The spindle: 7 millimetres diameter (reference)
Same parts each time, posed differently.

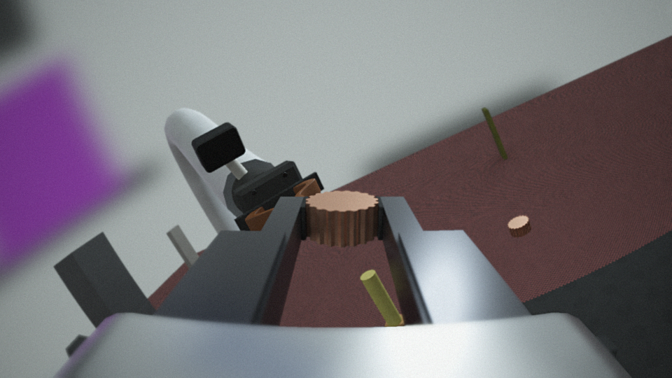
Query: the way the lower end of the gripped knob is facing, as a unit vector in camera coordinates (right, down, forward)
[0.00, 0.97, 0.25]

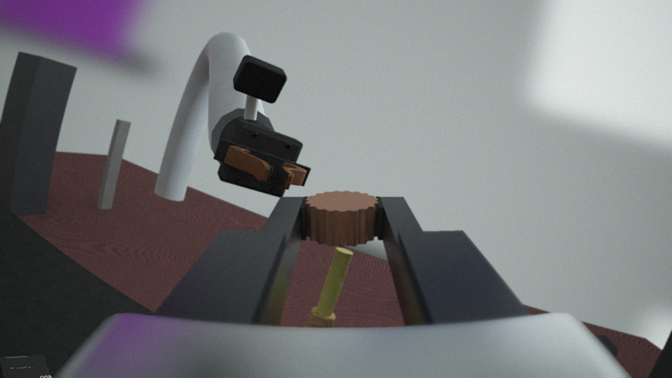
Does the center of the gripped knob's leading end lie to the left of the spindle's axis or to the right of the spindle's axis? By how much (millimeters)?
3.2 mm left
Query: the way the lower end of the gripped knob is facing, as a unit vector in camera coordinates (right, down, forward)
[0.00, 0.97, 0.25]

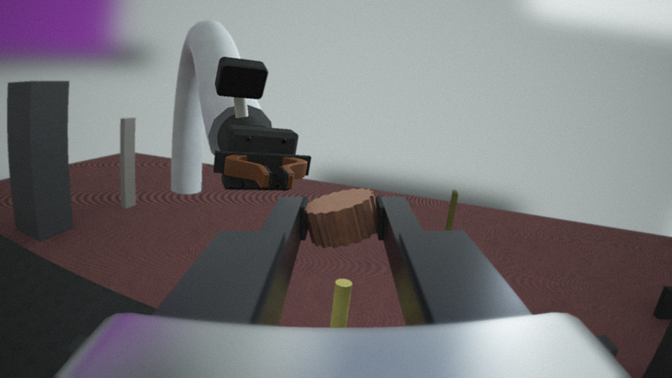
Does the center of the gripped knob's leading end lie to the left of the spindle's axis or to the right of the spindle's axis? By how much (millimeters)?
1.7 mm left
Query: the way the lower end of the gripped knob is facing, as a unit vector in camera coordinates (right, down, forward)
[0.23, 0.95, 0.23]

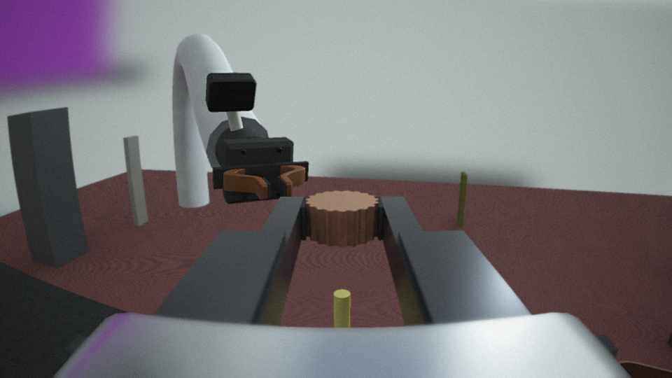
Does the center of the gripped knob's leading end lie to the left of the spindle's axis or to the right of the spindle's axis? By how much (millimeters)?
0.0 mm
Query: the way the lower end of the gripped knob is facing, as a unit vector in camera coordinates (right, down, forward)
[0.00, 0.97, 0.25]

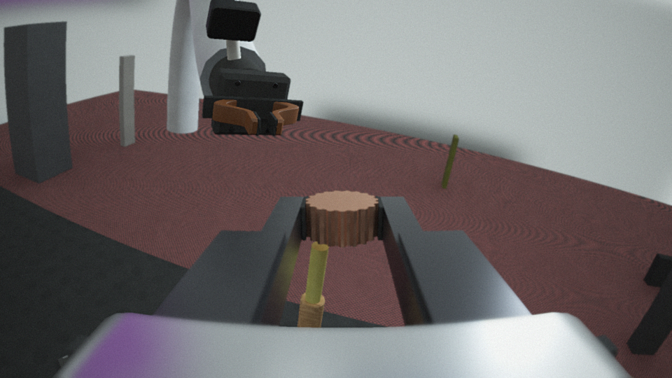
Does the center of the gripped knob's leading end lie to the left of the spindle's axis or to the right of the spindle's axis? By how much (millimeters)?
7.7 mm right
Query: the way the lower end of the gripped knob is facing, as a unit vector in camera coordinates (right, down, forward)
[0.00, 0.97, 0.25]

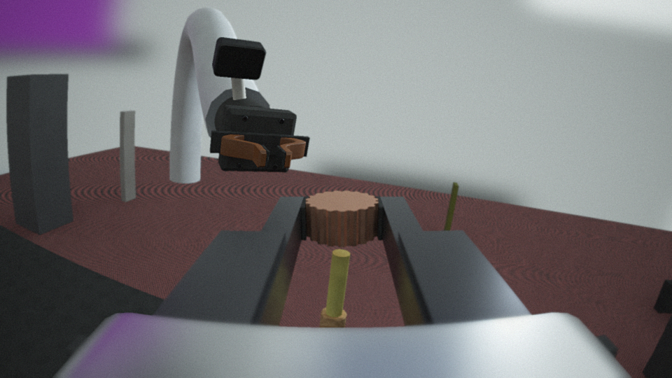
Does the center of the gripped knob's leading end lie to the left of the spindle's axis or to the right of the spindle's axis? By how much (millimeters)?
0.7 mm left
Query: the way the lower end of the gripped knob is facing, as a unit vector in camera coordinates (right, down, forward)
[0.00, 0.97, 0.25]

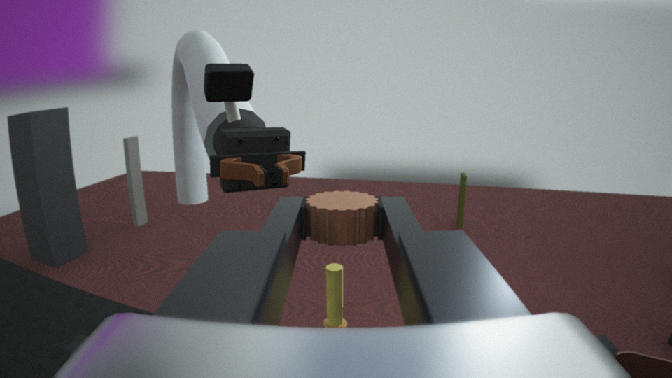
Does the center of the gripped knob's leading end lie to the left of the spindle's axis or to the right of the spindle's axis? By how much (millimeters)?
3.1 mm right
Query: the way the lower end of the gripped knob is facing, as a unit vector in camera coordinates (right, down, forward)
[0.00, 0.97, 0.23]
